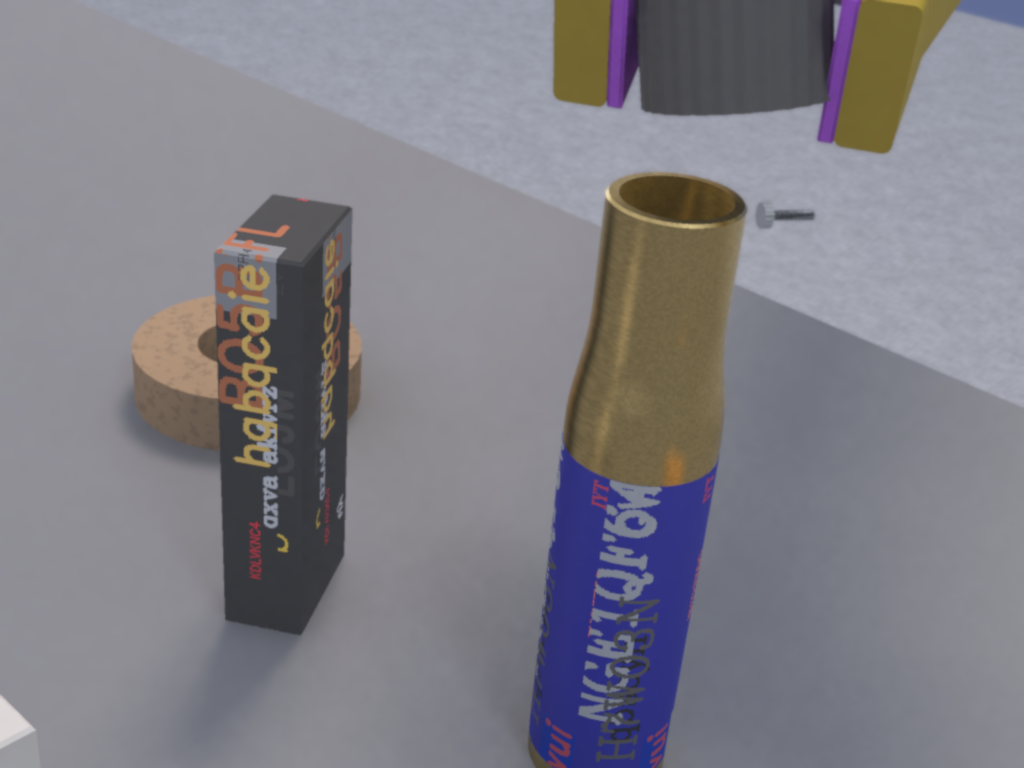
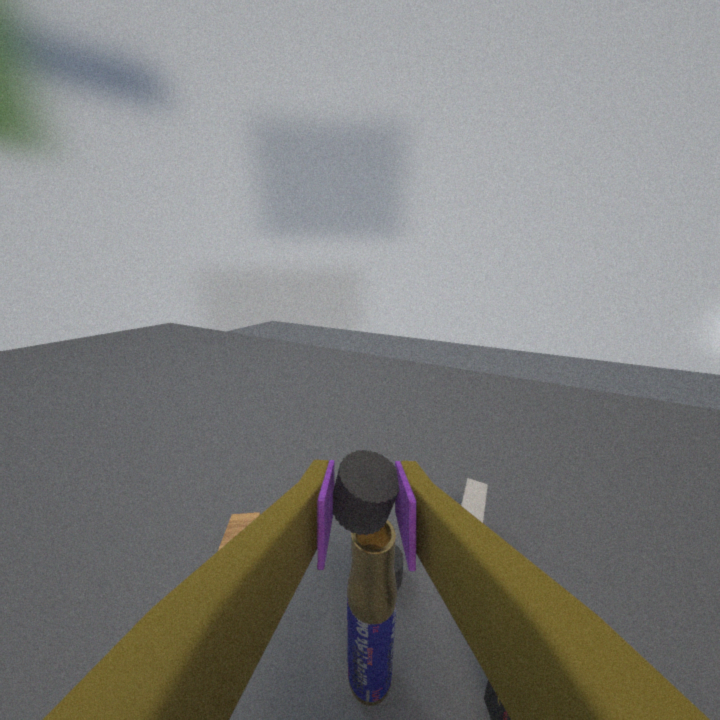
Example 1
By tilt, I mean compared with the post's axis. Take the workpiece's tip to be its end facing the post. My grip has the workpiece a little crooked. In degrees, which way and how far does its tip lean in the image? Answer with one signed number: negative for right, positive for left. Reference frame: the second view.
12°

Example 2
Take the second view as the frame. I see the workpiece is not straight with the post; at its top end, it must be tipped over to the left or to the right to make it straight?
It must be tipped to the left.

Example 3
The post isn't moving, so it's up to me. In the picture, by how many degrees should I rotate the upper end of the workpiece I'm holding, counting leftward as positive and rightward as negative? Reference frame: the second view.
12°

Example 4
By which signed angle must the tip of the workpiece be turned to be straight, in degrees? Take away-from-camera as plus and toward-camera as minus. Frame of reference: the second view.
-9°

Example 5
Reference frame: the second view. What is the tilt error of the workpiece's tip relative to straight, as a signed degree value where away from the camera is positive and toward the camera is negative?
+9°

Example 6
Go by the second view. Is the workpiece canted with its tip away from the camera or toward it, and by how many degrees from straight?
Tip away from the camera, 9°

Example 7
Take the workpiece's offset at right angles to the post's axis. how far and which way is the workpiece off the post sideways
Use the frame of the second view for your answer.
6.5 mm left
